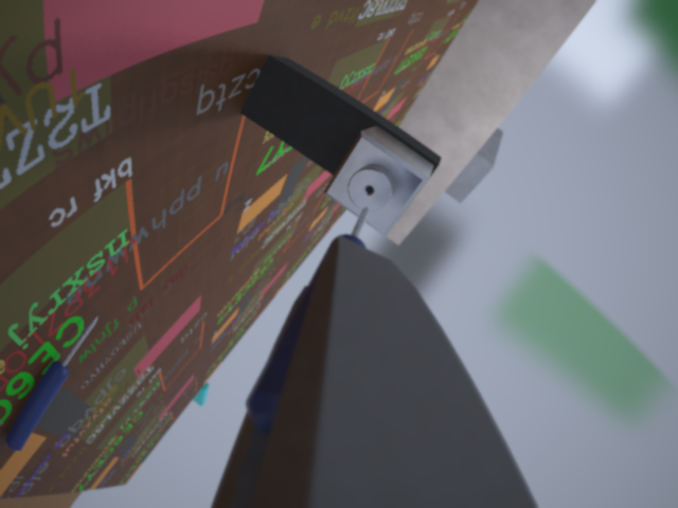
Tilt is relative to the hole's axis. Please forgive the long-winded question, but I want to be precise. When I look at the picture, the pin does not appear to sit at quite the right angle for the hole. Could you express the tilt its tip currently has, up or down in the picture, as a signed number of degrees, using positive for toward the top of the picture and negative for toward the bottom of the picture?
+4°
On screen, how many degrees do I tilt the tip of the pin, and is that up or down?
4°, down
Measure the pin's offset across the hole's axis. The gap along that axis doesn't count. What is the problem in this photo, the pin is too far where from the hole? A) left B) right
B
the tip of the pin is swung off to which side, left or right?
left
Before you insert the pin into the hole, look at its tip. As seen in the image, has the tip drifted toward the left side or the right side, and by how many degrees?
The left side, 5 degrees
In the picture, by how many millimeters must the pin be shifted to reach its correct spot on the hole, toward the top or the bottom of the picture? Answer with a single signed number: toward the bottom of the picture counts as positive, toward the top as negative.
-4.2 mm
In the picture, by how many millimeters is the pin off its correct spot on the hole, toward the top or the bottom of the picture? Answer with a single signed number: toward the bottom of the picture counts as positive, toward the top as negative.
+4.2 mm
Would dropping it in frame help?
No
